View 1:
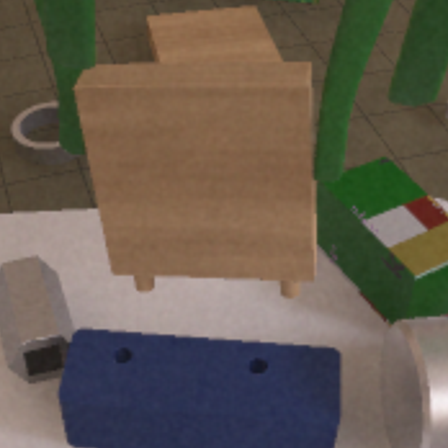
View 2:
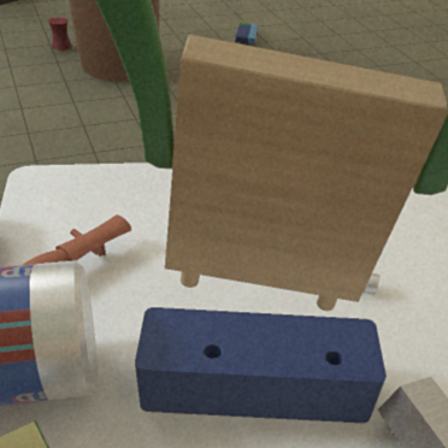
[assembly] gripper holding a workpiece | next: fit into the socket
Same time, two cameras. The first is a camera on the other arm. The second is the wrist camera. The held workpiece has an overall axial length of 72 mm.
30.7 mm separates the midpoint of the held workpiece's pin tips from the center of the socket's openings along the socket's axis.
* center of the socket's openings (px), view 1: (189, 360)
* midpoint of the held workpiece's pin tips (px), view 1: (217, 290)
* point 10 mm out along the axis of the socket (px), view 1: (189, 339)
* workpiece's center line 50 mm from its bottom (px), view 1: (200, 146)
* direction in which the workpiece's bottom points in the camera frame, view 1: [0.13, 0.73, 0.68]
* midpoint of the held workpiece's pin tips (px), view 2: (257, 293)
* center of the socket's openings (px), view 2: (273, 354)
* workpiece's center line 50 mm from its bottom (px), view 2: (294, 156)
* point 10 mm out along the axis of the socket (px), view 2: (276, 335)
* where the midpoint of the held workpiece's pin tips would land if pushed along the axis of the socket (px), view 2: (250, 357)
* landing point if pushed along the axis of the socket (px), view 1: (215, 357)

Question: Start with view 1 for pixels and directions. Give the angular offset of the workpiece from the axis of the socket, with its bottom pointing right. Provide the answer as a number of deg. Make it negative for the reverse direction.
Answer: 5.4

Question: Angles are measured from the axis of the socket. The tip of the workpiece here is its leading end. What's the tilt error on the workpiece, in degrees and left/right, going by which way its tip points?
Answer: 5.4° right

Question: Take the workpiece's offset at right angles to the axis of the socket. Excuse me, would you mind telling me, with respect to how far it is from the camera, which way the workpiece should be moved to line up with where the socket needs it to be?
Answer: Nearer the camera

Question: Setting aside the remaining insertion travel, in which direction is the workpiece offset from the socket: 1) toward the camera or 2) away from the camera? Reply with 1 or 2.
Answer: 2

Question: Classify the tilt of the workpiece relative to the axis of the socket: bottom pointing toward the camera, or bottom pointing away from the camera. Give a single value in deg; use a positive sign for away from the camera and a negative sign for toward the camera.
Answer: -4.4

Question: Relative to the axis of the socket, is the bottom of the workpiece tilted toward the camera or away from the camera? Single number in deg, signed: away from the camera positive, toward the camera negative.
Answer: -4.4

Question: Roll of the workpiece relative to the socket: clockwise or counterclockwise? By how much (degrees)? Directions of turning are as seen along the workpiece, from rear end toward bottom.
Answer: clockwise, 3.3 degrees

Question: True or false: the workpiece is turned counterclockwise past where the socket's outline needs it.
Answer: False
